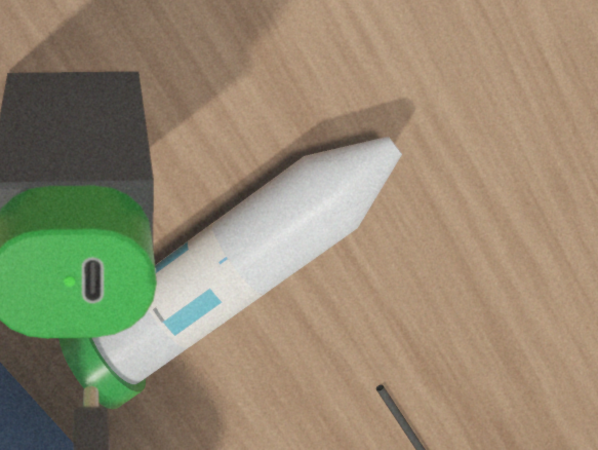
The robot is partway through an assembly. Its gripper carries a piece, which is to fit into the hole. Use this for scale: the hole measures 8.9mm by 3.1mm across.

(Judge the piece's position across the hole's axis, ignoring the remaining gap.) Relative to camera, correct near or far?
Near

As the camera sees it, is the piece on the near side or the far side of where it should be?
the far side

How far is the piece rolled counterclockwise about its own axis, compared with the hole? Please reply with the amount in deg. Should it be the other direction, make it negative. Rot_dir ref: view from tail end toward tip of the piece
0

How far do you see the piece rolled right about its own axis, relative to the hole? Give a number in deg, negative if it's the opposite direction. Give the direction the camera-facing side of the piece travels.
0

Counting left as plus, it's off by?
0.6 mm

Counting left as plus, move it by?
-0.6 mm

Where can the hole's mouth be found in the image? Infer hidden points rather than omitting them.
(92, 280)

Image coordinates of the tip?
(91, 405)

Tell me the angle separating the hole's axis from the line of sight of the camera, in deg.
32°

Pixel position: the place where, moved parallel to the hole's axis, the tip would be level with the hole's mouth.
(90, 316)
